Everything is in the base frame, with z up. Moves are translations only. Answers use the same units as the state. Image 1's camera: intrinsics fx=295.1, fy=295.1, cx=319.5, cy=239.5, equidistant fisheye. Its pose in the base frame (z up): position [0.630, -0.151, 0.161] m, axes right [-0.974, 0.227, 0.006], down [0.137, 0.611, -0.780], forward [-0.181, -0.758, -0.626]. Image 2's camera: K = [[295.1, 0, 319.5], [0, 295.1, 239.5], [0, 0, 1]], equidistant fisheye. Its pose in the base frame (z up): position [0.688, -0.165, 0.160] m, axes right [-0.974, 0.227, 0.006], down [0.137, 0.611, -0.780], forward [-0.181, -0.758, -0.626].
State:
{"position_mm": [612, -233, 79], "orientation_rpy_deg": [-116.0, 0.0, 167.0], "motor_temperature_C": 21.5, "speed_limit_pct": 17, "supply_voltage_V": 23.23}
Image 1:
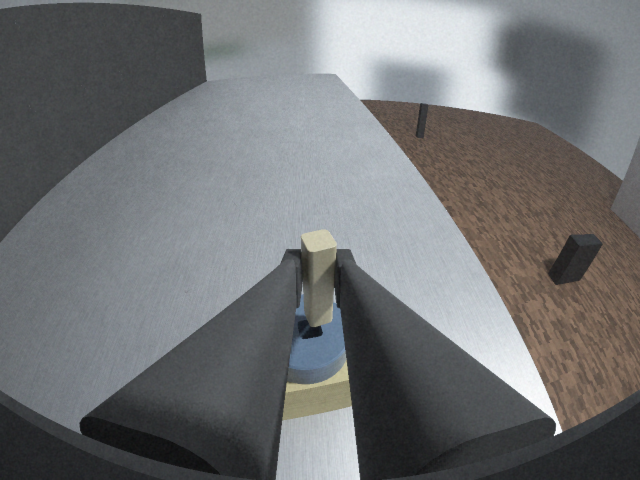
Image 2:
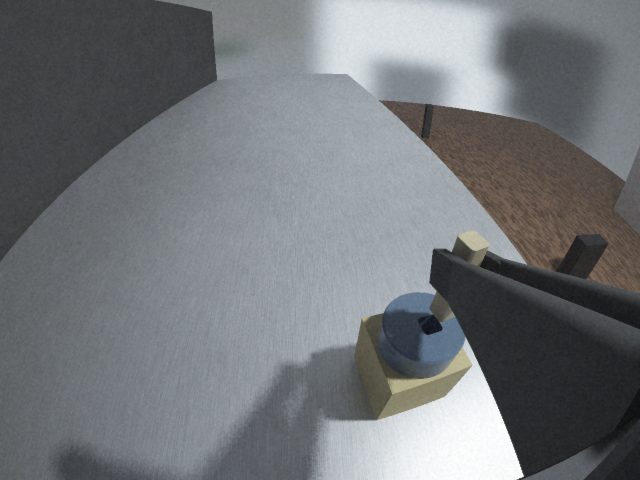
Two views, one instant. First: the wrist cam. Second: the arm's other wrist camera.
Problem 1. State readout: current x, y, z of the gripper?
[612, -233, 79]
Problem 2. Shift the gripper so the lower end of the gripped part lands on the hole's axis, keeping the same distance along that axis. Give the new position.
[616, -233, 79]
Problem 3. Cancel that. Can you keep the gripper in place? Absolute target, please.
[612, -233, 79]
